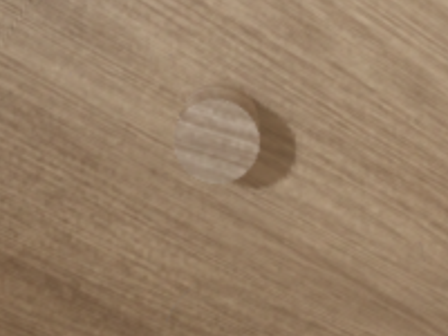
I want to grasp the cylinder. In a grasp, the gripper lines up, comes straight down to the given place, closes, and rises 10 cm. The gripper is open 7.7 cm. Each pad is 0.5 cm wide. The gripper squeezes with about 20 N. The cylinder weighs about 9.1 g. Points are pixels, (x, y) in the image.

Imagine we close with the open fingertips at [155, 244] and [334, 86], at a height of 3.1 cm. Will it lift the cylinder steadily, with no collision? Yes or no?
No
